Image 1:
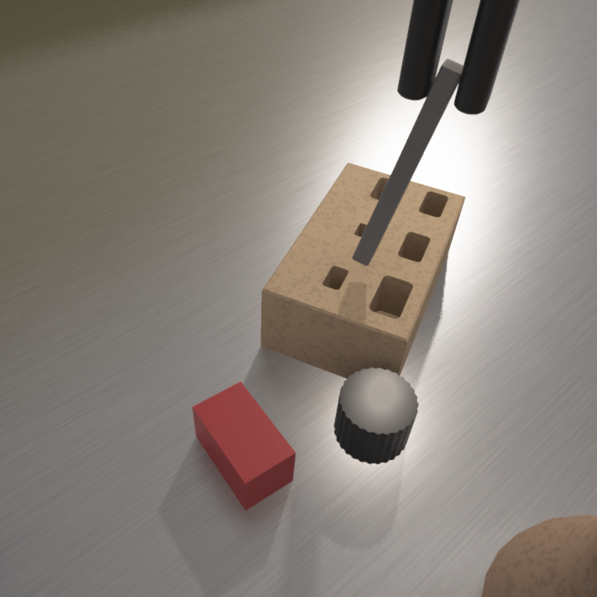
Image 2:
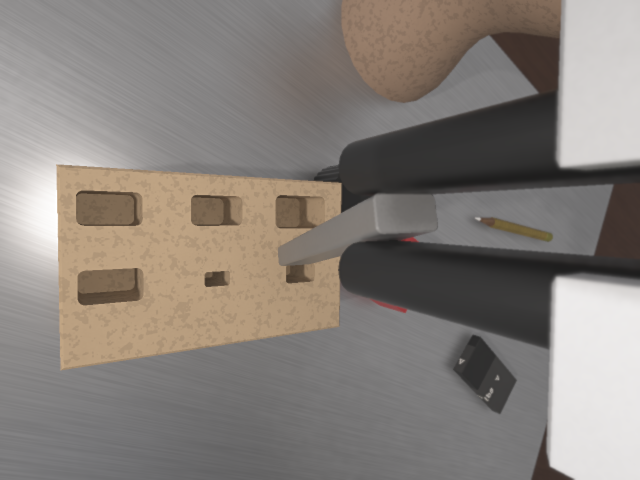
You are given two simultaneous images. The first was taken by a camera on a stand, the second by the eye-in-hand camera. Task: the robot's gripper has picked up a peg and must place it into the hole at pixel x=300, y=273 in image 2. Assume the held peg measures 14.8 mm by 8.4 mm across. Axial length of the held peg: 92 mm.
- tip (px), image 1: [363, 256]
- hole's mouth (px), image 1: [335, 277]
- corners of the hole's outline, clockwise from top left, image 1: [332, 265], [349, 270], [338, 290], [321, 284]
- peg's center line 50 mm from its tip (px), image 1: [407, 163]
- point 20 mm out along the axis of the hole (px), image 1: [340, 246]
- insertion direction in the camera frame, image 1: [-0.05, 0.68, 0.73]
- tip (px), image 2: [295, 255]
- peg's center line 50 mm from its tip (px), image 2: [336, 239]
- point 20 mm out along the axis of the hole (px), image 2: [323, 279]
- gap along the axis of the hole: 11 mm
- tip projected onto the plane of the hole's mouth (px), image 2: [283, 253]
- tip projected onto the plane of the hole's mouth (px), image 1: [360, 272]

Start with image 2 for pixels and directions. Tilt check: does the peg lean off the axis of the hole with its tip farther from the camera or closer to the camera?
farther

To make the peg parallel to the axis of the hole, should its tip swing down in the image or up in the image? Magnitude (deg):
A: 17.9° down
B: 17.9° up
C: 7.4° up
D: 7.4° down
C

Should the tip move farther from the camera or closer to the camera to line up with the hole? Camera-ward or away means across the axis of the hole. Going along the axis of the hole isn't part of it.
farther

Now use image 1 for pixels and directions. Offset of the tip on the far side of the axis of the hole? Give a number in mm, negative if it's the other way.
6

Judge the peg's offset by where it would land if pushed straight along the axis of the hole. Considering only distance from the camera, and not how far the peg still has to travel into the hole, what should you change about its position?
Move it closer to the camera
